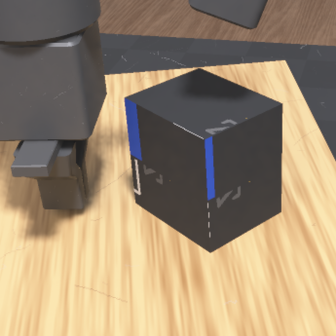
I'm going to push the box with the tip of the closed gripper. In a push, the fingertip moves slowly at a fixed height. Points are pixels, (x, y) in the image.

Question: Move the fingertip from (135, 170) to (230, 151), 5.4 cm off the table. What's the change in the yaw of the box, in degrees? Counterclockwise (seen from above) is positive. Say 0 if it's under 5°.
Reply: 32
